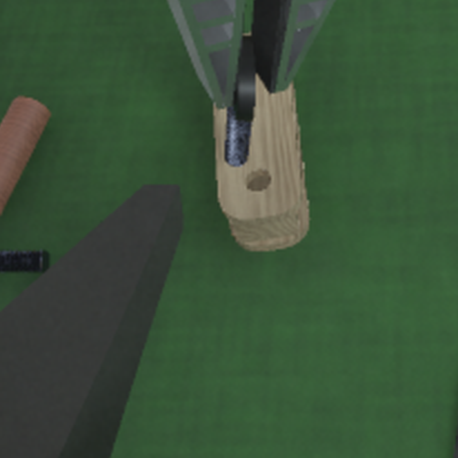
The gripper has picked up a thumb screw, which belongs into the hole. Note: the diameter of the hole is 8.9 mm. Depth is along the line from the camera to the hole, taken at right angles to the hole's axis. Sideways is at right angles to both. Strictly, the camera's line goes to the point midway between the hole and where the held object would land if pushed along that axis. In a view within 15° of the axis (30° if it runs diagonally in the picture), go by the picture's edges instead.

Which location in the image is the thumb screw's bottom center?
x=236, y=157
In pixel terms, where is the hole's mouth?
x=257, y=180
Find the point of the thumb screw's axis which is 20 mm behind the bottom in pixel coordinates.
x=239, y=117
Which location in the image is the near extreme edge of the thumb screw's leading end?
x=239, y=167
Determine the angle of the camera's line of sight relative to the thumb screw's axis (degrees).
38.4°
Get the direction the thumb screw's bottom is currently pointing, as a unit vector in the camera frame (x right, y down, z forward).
[-0.17, 0.64, 0.75]
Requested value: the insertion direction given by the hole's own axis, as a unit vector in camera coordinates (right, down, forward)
[0.06, 0.55, 0.84]
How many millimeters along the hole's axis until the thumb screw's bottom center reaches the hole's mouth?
16 mm
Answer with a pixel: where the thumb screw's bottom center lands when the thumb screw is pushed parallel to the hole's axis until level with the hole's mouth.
x=245, y=183
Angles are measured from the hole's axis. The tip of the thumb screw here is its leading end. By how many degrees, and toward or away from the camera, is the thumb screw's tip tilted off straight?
2.2 degrees, toward the camera.
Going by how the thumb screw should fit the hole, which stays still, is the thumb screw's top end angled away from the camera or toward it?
The top end is angled 2.2 degrees away from the camera.
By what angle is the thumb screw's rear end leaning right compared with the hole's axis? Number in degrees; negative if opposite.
14.8
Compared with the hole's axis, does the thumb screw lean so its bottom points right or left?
Left
